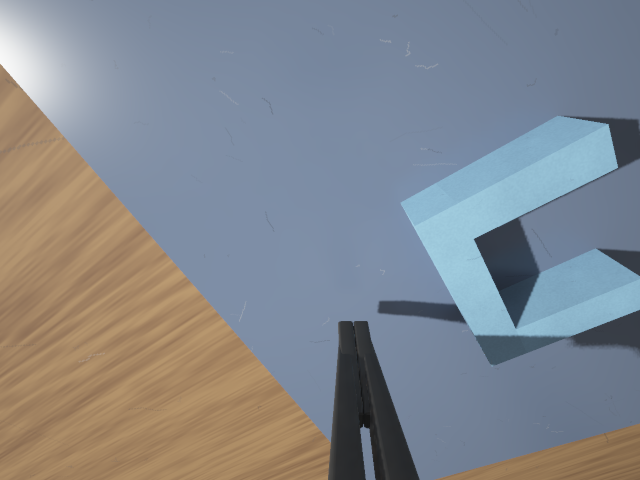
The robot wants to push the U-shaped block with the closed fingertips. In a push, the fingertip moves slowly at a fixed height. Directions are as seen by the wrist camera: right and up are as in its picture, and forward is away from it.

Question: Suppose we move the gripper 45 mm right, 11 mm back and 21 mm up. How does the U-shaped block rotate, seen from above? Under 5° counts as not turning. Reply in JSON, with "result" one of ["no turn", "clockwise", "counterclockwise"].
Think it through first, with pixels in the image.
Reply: The push goes from [352, 327] to [479, 278].
In the image, it goes mostly right.
The center of mass is at [505, 260]. Projected to the push's height, it's at [511, 266].
The push's line passes through the center of mass.
Pushing right, through the center of mass, slides it with almost no turn.
Answer: {"result": "no turn"}

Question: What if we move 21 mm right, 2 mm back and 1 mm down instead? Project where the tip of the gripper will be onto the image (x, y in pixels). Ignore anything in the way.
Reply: [406, 330]
